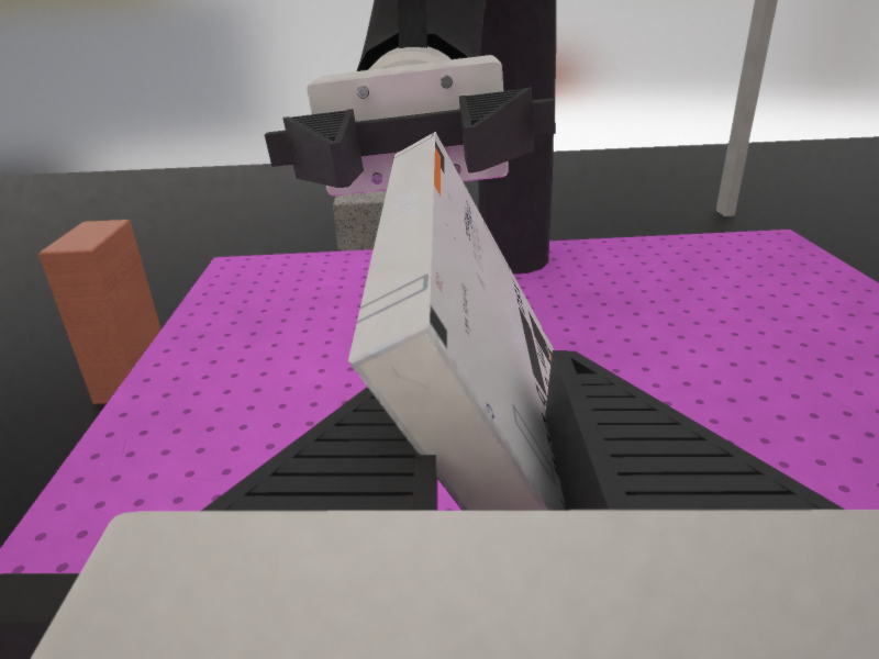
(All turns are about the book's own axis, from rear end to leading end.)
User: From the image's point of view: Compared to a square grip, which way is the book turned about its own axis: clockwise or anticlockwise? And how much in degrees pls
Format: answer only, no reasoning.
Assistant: 29° anticlockwise
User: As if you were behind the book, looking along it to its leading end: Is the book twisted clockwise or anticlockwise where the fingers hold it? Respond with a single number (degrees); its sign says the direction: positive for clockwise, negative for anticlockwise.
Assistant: -29
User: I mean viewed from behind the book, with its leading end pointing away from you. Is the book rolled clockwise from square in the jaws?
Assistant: no
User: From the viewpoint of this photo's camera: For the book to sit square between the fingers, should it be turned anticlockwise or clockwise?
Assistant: clockwise
